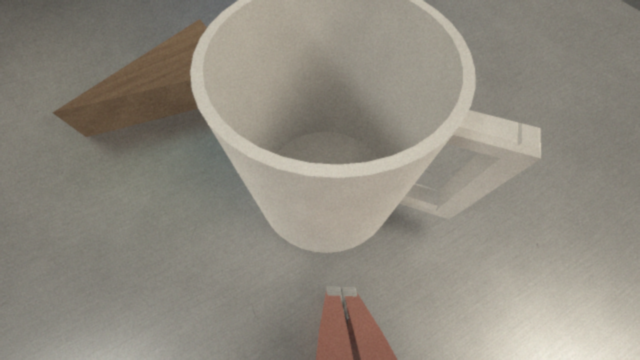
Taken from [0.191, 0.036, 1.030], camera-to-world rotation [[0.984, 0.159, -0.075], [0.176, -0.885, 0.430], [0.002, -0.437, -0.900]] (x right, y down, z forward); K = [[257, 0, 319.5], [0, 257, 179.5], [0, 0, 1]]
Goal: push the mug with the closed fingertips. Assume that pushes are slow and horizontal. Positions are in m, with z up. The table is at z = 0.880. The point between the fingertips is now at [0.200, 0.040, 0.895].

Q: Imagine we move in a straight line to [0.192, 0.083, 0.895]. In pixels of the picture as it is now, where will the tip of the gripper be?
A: [337, 212]

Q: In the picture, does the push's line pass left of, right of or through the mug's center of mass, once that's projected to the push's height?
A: Through it

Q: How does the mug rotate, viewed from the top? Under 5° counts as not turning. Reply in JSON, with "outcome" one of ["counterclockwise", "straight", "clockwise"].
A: {"outcome": "straight"}
